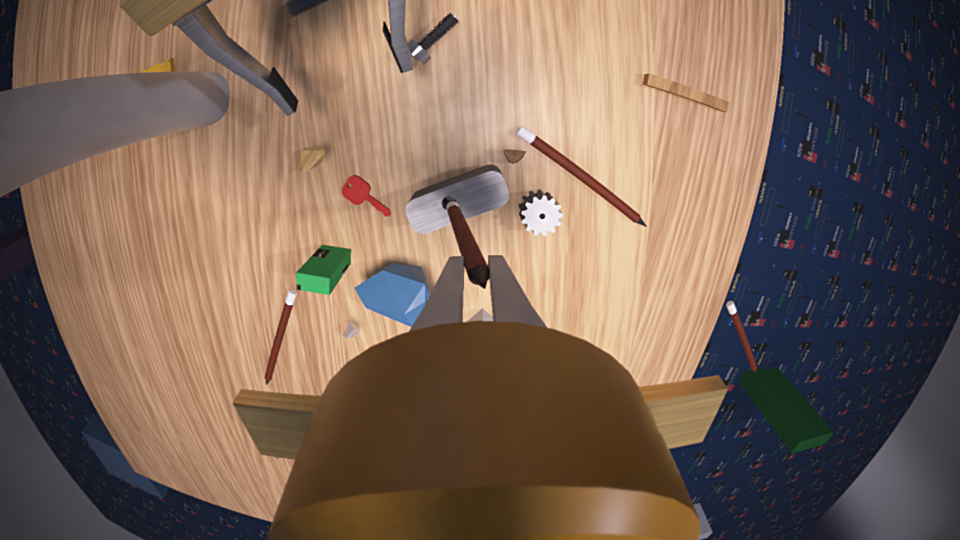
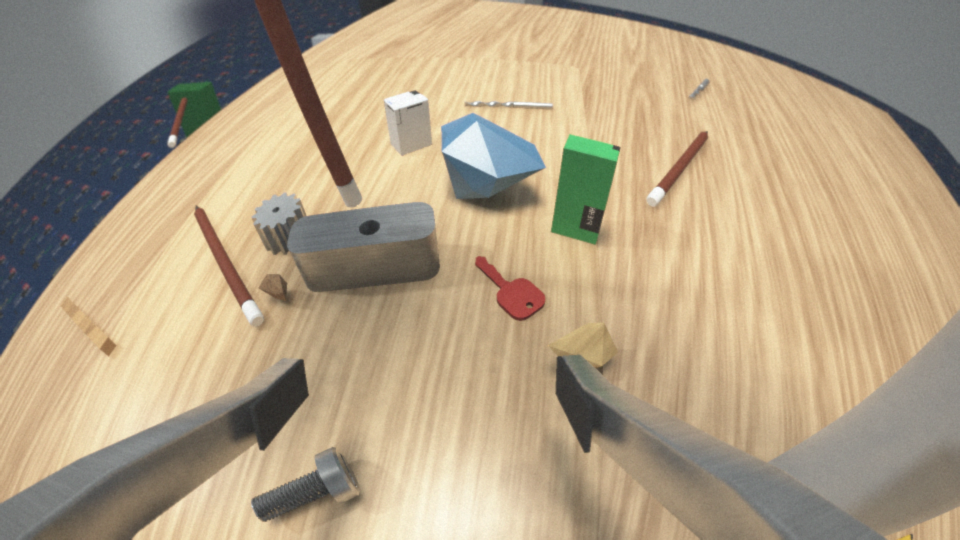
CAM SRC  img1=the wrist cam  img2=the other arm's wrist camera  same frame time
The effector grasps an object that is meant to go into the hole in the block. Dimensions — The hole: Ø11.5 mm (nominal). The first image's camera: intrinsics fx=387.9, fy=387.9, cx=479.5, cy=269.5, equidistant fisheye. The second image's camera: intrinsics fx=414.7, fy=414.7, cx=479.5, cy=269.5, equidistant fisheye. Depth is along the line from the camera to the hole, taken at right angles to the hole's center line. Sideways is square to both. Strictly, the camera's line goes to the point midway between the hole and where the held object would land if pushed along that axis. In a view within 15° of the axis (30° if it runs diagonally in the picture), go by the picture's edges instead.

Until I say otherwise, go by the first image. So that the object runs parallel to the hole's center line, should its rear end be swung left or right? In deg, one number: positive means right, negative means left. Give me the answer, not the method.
-7
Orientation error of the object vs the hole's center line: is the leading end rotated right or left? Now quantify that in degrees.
left, 7 degrees
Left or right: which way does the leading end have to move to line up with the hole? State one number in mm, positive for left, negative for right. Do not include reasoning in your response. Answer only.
4
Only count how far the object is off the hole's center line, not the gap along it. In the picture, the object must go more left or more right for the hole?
More left
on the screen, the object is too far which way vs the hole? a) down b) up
b
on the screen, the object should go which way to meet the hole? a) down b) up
a
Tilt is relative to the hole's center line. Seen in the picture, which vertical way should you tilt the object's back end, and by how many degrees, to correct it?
Down, 4°
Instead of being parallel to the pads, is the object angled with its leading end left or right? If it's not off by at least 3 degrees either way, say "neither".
left
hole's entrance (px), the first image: (448, 203)
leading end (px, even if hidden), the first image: (452, 207)
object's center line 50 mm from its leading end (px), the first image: (459, 223)
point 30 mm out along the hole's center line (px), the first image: (446, 214)
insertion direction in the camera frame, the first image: [-0.02, -0.41, 0.91]
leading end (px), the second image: (354, 202)
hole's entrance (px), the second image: (369, 227)
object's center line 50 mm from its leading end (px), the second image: (316, 117)
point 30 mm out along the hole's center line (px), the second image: (357, 182)
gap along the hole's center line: 18 mm
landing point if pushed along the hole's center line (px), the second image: (362, 228)
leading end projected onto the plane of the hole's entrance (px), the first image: (453, 201)
